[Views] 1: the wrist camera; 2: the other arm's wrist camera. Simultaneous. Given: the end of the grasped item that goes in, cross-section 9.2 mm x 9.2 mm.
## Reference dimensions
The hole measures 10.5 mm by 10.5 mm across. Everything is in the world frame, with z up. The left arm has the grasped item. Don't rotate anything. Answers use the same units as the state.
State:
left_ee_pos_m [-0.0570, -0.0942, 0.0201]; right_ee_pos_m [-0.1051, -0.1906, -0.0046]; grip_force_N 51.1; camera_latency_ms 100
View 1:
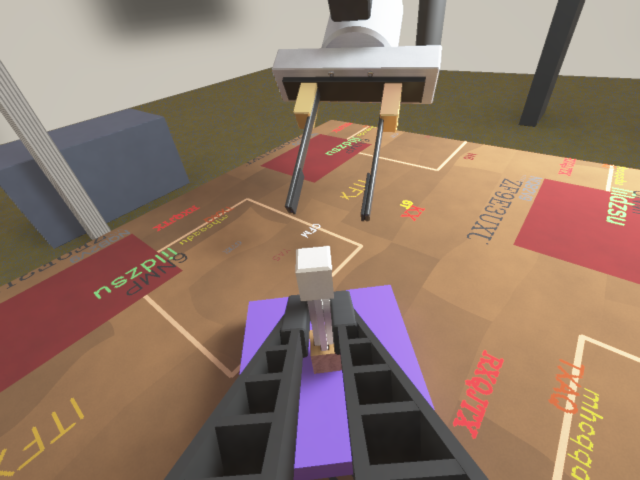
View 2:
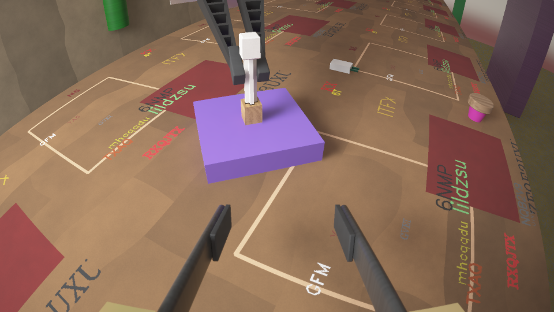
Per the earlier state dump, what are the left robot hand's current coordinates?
[-0.0570, -0.0942, 0.0201]
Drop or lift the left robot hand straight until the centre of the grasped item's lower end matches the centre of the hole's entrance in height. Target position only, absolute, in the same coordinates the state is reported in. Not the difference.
[-0.0570, -0.0942, 0.0200]
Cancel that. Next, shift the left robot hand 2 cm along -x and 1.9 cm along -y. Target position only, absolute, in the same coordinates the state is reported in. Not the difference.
[-0.0770, -0.1132, 0.0201]
